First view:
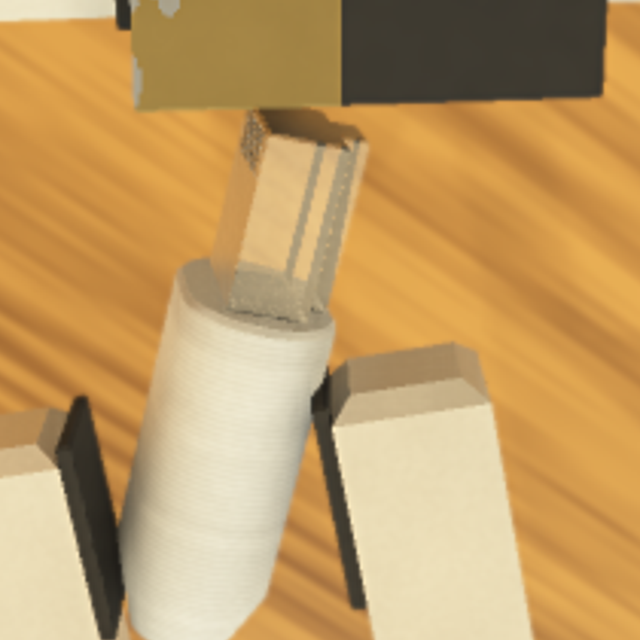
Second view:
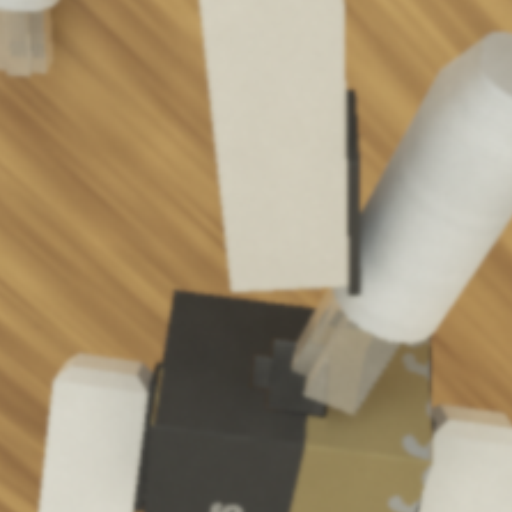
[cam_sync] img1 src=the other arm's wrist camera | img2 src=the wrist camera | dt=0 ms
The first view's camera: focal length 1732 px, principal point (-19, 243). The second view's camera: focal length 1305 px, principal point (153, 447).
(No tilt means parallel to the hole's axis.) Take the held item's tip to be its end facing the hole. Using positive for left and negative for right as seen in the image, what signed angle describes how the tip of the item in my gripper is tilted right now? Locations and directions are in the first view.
-14°
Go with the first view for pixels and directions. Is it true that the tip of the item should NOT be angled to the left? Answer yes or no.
no
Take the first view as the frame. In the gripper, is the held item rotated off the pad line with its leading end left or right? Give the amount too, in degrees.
Right, 24 deg
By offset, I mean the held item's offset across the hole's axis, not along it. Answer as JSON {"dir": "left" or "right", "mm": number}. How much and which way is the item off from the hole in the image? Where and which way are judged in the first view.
{"dir": "left", "mm": 4.0}
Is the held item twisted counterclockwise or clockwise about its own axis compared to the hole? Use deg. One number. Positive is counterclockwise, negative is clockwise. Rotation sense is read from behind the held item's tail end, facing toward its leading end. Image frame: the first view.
-6
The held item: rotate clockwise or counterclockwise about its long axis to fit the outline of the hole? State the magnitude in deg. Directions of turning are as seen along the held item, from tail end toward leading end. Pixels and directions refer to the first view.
Counterclockwise, 6 deg
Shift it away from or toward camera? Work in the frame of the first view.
Away
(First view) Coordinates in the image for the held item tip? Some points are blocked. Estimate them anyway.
(298, 121)
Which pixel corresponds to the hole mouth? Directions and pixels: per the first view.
(348, 77)
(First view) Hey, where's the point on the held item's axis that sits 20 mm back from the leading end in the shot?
(242, 347)
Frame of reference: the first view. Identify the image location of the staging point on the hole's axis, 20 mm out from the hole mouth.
(347, 311)
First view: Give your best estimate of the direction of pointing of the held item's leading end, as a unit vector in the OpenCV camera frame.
[0.18, -0.93, -0.32]
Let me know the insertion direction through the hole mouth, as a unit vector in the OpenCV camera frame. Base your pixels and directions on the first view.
[-0.06, -0.96, -0.28]
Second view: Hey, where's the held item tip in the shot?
(334, 373)
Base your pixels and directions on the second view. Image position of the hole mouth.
(298, 376)
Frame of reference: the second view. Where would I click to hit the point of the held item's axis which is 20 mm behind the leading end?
(404, 259)
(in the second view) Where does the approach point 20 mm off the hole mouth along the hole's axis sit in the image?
(323, 259)
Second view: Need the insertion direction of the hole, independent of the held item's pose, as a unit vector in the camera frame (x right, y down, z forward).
[-0.06, 0.63, 0.77]
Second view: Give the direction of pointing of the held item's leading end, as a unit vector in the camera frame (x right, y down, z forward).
[-0.29, 0.60, 0.75]
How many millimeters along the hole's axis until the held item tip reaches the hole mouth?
3.2 mm
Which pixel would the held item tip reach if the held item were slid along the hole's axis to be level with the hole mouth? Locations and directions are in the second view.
(330, 390)
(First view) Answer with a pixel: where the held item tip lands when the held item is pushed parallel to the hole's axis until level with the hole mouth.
(298, 83)
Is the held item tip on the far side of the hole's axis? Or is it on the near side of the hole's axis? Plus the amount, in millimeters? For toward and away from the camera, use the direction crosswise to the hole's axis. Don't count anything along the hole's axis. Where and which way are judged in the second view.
Near side, 1.2 mm
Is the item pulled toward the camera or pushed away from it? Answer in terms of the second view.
pulled
